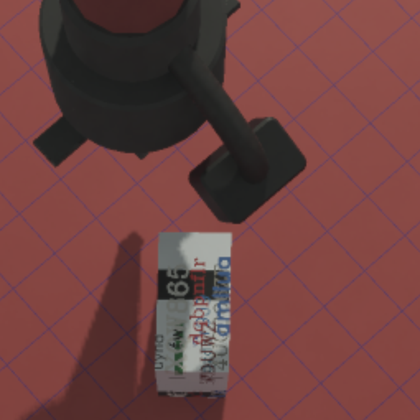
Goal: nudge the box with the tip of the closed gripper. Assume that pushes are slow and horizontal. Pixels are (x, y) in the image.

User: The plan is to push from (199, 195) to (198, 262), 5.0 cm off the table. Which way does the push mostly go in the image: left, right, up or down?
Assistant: down

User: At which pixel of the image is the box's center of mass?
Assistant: (193, 317)

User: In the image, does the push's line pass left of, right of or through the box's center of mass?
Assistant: Through it

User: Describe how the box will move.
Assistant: It slides along with almost no turn.
